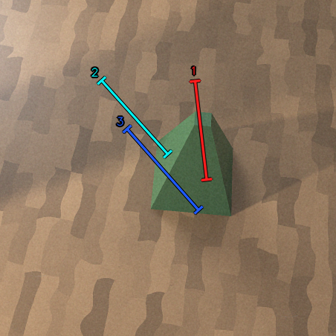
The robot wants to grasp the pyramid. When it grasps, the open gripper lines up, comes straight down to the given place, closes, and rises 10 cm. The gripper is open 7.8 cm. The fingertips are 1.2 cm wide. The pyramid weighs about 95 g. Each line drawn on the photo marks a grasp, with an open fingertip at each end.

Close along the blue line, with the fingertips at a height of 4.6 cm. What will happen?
The fingers miss it, and close on air.
